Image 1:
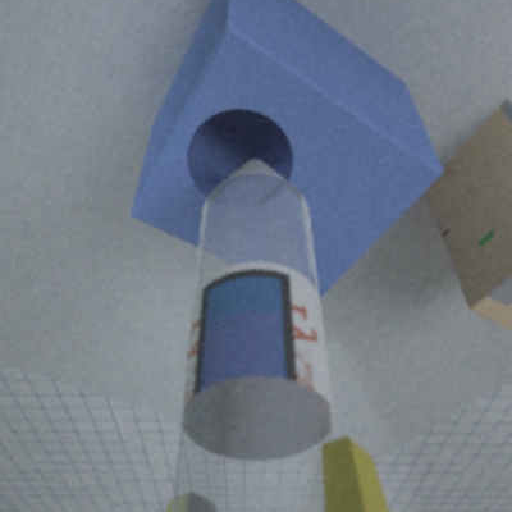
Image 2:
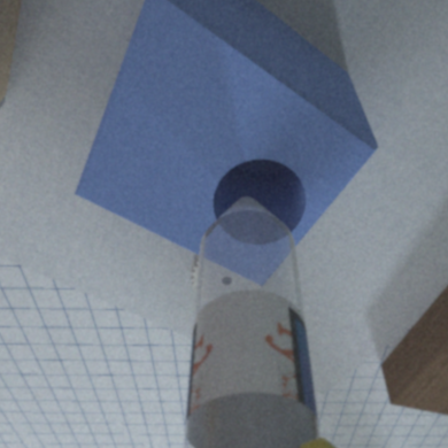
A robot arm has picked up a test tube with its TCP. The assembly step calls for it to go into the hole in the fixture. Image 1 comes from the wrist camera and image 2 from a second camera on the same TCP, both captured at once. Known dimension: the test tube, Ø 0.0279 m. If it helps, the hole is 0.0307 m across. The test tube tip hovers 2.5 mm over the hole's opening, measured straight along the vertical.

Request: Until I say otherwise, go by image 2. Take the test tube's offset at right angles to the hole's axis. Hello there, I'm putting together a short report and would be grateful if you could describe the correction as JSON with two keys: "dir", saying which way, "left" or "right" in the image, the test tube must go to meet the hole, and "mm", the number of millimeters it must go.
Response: {"dir": "right", "mm": 4.3}
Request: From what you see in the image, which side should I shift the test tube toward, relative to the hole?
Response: The right
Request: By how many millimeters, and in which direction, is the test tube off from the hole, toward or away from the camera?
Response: 1.3 mm toward the camera
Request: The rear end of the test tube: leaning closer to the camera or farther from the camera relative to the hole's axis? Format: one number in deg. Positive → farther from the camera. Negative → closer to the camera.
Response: 0
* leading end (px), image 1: (255, 170)
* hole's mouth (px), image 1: (240, 162)
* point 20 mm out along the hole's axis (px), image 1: (239, 202)
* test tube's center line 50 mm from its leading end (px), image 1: (256, 288)
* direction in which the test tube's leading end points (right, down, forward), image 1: [-0.01, -0.78, 0.63]
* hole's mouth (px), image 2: (259, 205)
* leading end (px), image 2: (246, 206)
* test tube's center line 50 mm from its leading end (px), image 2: (248, 312)
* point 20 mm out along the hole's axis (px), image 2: (261, 241)
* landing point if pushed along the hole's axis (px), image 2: (246, 202)
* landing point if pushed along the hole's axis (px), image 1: (255, 166)
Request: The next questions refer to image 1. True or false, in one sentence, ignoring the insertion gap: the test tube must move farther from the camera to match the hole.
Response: False, it must not move farther from the camera.
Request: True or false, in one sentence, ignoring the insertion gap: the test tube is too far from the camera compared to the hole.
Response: True, it is too far from the camera.
